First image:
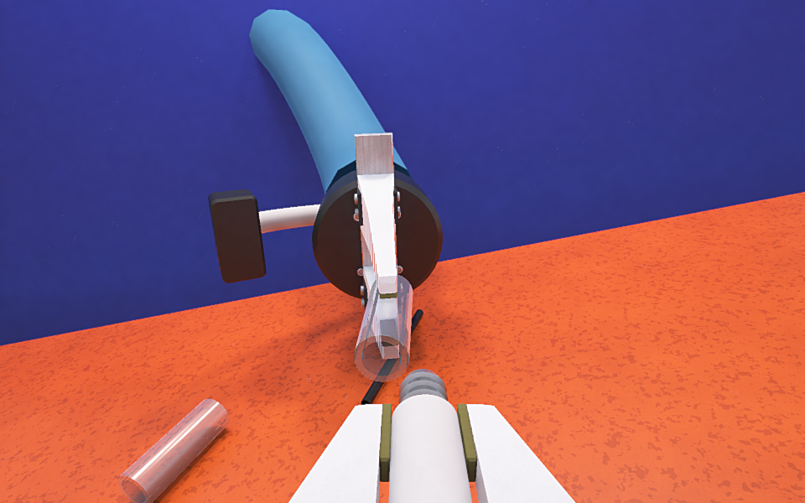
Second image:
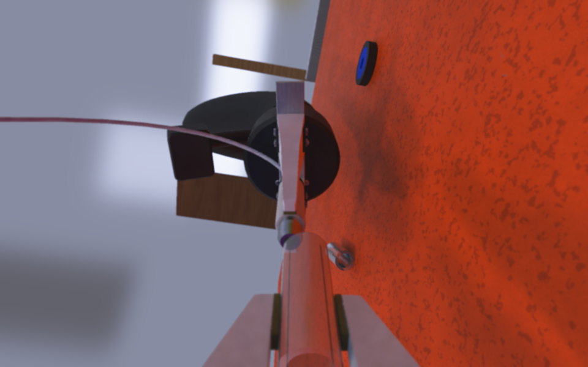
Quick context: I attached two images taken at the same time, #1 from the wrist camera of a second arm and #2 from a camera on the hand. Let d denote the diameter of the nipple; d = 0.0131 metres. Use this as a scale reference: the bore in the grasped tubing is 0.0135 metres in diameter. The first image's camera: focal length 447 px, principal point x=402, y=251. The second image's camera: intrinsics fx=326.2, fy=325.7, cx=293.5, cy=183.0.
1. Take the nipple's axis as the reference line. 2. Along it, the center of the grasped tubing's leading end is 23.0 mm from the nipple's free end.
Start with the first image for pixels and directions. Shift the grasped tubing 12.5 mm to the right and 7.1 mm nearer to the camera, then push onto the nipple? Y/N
No. Swing the grasped tubing's rear end 3° to the left, pivoting on its leading end. Then make that move, and guide it straight on.

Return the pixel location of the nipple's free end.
x=422, y=384

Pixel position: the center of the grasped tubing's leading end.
x=381, y=358

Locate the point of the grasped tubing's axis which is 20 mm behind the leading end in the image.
x=386, y=328

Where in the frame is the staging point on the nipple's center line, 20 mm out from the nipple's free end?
x=419, y=345

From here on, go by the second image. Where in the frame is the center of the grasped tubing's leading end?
x=305, y=249

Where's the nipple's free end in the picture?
x=290, y=241

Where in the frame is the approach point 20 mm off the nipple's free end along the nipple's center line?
x=289, y=268

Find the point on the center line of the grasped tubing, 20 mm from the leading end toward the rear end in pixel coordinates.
x=306, y=285

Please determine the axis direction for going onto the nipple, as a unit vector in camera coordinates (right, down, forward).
[0.00, -0.43, 0.90]

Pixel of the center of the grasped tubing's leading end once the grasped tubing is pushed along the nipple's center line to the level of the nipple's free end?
x=304, y=220

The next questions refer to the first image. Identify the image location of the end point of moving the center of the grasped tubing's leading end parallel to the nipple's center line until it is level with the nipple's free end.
x=377, y=404

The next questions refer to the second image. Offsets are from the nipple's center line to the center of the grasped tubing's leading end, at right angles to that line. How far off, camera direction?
12.6 mm too close to the camera.

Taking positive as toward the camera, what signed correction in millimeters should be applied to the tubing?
-12.6 mm
